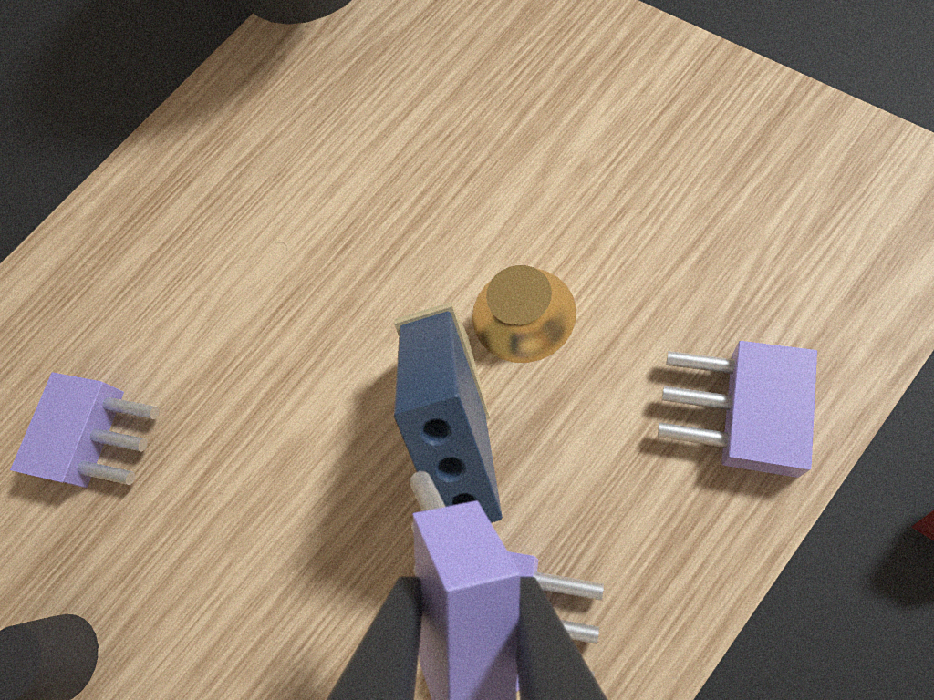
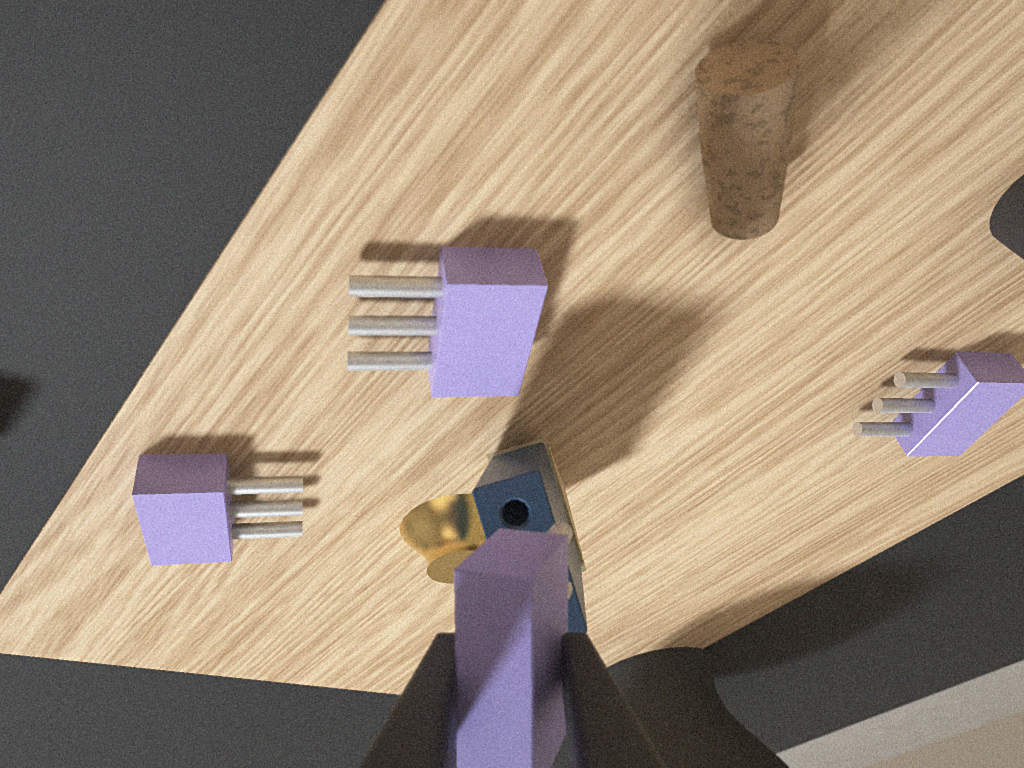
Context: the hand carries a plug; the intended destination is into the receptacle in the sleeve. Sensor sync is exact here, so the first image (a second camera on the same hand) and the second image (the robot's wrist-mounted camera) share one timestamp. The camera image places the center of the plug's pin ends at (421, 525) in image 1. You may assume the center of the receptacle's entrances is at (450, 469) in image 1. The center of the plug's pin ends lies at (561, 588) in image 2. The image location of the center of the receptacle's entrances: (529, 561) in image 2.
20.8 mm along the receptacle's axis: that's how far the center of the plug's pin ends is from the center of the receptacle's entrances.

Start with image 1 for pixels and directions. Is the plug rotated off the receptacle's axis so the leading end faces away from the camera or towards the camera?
away
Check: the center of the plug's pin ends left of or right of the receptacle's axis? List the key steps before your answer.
Leading end at (421, 525), receptacle at (450, 469)
Gap along the axis ≈ 20.8 mm
Pushed straight in, it lands at (421, 472)
Its miss has a component of 29.2 px left
Scale that way ≈ 3.91 px/mm
Offset = 29.2 / 3.91 = 7.5 mm
Answer: left
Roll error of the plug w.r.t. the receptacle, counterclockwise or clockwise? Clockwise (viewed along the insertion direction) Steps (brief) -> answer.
Across its leading end, its midline runs from (412, 527) to (430, 523)
Matched to the receptacle, that would run from (412, 529) to (430, 521)
So it's rolled about 17° clockwise
Answer: clockwise
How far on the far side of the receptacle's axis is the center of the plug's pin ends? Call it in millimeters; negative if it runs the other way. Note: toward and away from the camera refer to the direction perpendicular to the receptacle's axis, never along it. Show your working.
Image 1: leading end at (421, 525), receptacle at (450, 469)
Image 2: leading end at (561, 588), receptacle at (529, 561)
Let g be the gap along the axis, d the offset away from image 1's camera, and s the offset to the right in image 1
s ≈ -7.5 mm
In image 1 it looks 12.1 mm out along the axis: 0.58 g + 0.81 d + 0.03 s = 12.1
In image 2 it looks 4.4 mm out along the axis: 0.28 g - 0.95 d + 0.14 s = 4.4
Solving: g = 20.7 mm, d = 0.4 mm
Answer: 0.4
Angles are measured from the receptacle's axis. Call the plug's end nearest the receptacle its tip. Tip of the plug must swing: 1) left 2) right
2
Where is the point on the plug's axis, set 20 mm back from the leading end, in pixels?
(446, 581)
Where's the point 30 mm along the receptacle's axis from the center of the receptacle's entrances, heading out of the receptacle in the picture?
(455, 550)
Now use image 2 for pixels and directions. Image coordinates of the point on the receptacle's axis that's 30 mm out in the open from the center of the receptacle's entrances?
(524, 604)
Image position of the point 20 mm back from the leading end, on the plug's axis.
(534, 627)
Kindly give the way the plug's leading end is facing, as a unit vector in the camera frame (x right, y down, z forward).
[0.31, -0.11, 0.94]
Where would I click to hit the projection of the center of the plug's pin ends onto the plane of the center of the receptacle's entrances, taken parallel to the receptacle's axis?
(561, 560)
